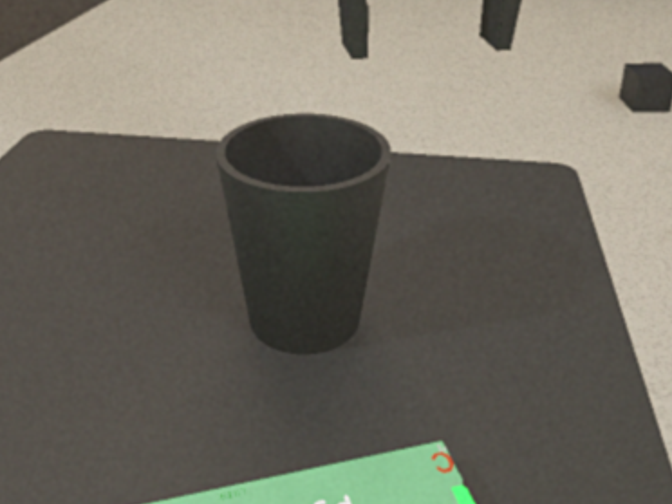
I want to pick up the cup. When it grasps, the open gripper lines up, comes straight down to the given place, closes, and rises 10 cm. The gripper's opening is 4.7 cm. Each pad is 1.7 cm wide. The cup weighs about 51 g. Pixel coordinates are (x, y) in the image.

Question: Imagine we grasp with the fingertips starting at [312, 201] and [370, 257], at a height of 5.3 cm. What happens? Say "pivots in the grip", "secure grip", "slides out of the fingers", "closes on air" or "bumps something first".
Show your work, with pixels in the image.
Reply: Way in: clear.
The fingers overlap it by 3.0 cm from their tips.
Width at the pads: 0.9 cm
Once gripped, the pads press on it about 10° from head-on.
Weight: about 51 g
Center of mass: [304, 241], 3.0 cm horizontally from the middle of where it's gripped
The pads can hold that.
Answer: secure grip
